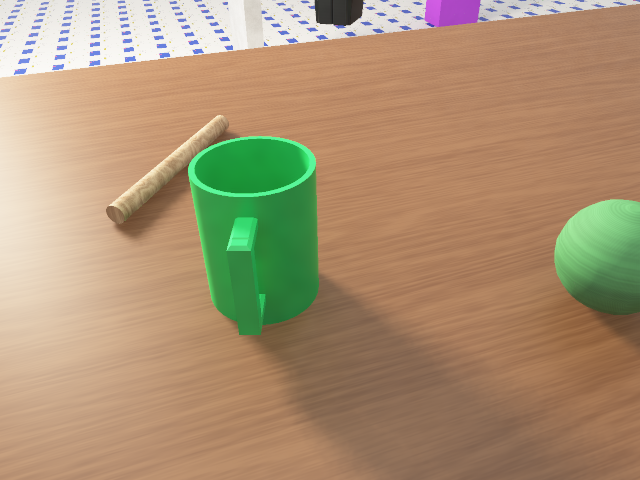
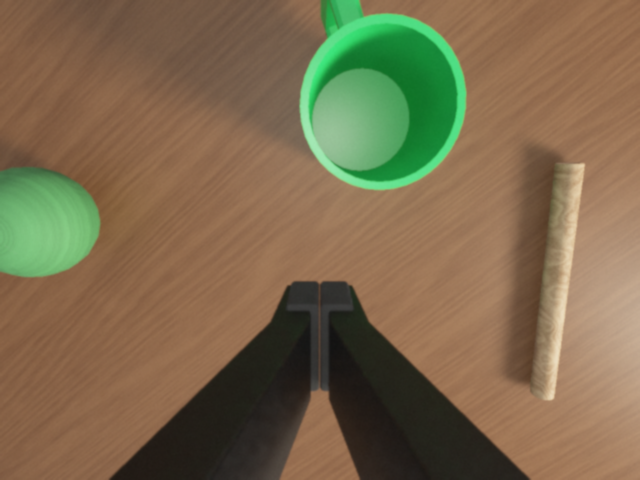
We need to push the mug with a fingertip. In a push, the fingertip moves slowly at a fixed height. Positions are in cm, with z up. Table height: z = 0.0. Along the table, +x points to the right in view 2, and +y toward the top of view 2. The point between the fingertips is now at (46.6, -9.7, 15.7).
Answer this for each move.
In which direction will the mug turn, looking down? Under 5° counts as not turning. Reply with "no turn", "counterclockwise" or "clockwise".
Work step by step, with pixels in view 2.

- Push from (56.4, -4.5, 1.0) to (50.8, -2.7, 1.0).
Center of mass: (364, 105)
Path: (465, 147) to (382, 120)
Looking along the push, its line passes 0.1 cm left of the center of mass.
That leaves almost no lever to turn it.
Answer: no turn
